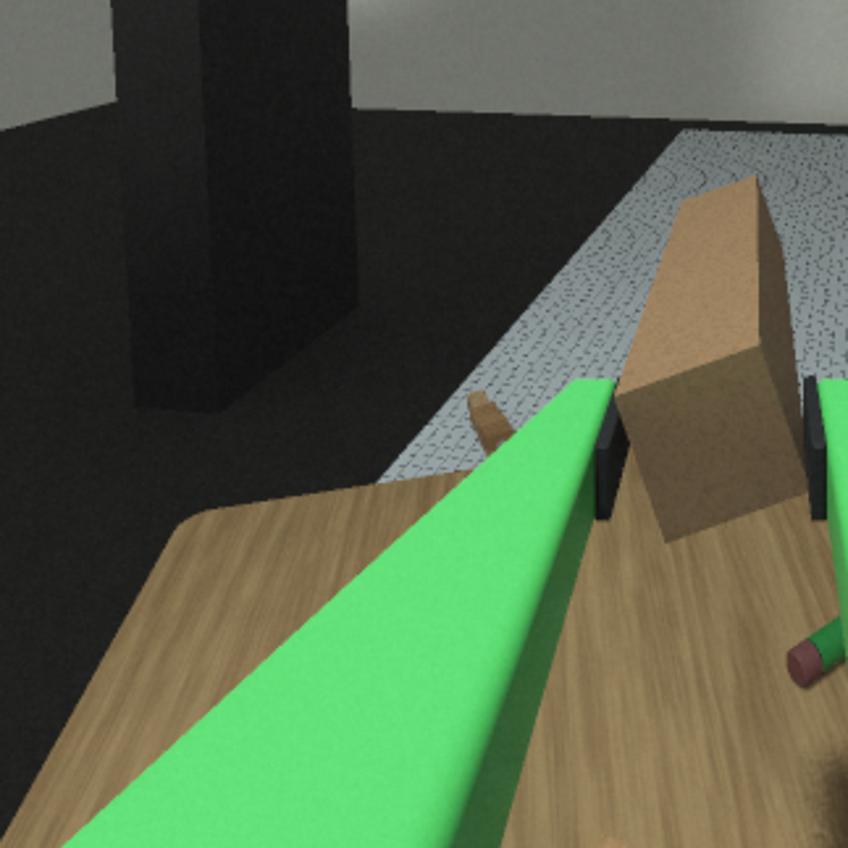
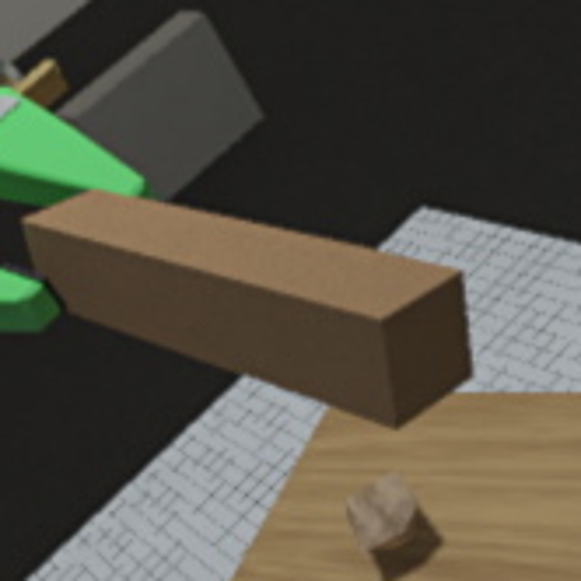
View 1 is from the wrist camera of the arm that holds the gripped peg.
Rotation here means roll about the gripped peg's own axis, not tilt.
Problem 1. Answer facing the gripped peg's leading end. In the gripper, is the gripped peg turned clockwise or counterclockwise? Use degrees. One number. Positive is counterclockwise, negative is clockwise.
-20
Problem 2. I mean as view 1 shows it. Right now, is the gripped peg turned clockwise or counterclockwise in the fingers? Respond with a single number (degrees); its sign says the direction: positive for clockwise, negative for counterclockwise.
-20
